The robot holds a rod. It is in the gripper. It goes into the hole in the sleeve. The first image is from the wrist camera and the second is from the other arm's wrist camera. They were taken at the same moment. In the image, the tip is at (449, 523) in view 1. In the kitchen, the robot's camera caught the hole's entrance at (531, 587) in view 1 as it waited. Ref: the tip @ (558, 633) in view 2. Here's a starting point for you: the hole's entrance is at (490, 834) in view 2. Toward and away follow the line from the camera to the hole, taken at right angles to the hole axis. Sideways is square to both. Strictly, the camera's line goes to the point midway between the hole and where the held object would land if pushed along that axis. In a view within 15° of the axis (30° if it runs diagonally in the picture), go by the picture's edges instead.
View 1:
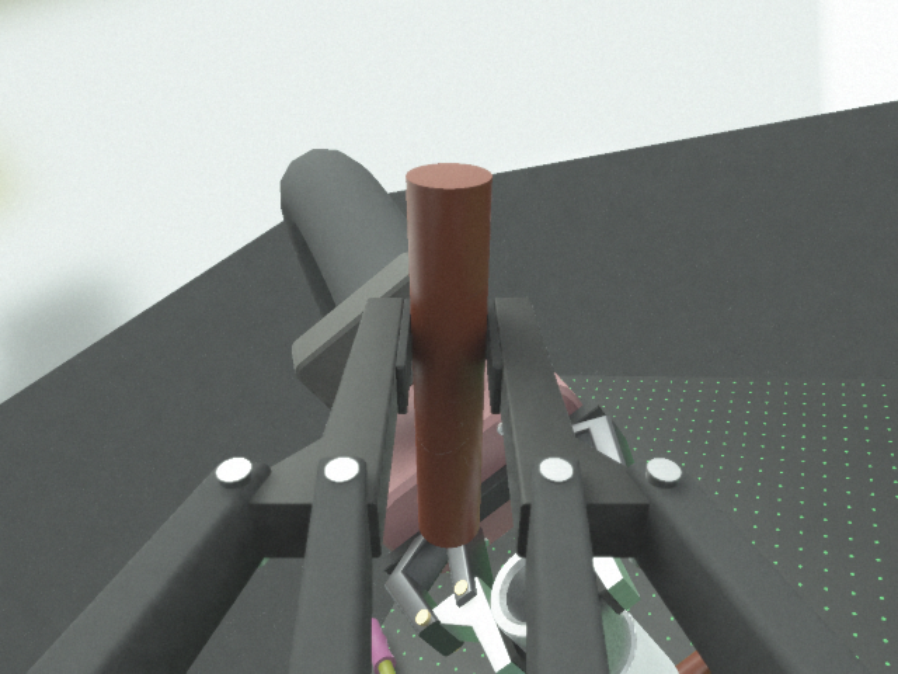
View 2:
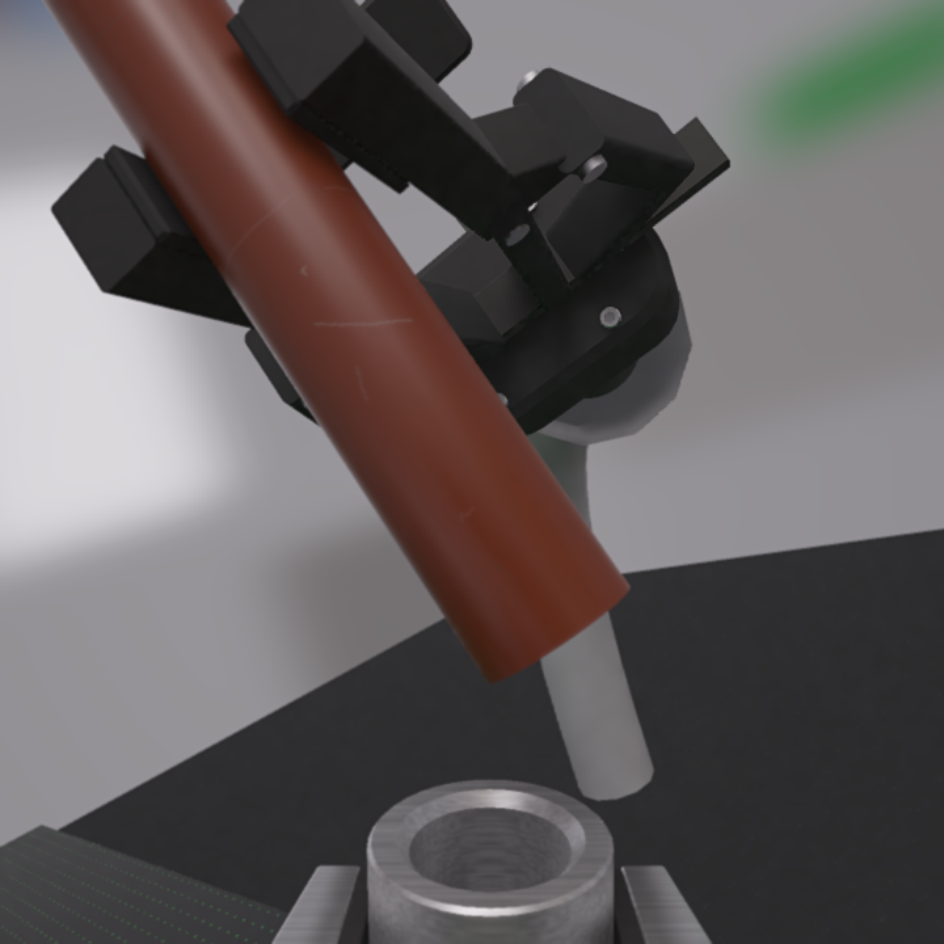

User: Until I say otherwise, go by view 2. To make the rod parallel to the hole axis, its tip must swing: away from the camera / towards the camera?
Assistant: away
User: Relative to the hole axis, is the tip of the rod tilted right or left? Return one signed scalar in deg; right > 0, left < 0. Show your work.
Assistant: Tip at (558, 633)
50 mm back along its center line: (281, 220)
If it were straight, that would be at (556, 92)
The difference has a component of 285.8 px left
At about 10.28 px/mm, that's 285.8 / 10.28 = 27.8 mm
Its tail end leans asin(27.8 / 50) = 34° that way, so its tip points right
Final answer: 34
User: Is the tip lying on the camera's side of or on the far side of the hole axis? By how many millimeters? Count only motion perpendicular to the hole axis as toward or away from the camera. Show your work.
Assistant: View 2: tip at (558, 633), hole at (490, 834)
View 1: tip at (449, 523), hole at (531, 587)
Let g be the gap along the axis, d the offset away from view 2's camera, and s the offset to the right in view 2
s ≈ 7.1 mm
In view 2 it looks 17.3 mm out along the axis: 0.87 g + 0.48 d - 0.02 s = 17.3
In view 1 it looks 26.2 mm out along the axis: 0.69 g - 0.69 d + 0.22 s = 26.2
Solving: g = 25.6 mm, d = -10.1 mm
Final answer: 10.1 mm to the camera's side
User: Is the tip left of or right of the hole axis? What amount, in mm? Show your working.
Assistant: Tip at (558, 633), hole at (490, 834)
Gap along the axis ≈ 25.6 mm
Pushed straight in, it lands at (559, 891)
Its miss has a component of 68.6 px right
Scale that way ≈ 9.62 px/mm
Offset = 68.6 / 9.62 = 7.1 mm
Final answer: 7.1 mm right
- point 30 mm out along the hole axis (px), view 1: (469, 524)
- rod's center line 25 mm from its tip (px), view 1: (449, 452)
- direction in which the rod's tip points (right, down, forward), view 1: [0.00, 0.85, 0.52]
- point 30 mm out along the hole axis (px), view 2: (487, 567)
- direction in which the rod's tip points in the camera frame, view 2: [0.56, 0.82, -0.11]
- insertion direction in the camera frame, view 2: [0.01, 1.00, 0.07]
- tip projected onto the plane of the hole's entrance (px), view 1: (500, 574)
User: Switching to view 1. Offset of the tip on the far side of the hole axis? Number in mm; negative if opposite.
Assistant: 11.9
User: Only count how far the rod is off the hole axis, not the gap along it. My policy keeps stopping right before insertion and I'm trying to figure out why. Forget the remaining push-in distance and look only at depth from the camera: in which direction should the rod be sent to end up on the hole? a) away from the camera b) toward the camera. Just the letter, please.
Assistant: b
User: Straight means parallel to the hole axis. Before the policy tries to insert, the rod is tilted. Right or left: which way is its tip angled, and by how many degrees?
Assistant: Left, 29 degrees
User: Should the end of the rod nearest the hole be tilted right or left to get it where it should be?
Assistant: right
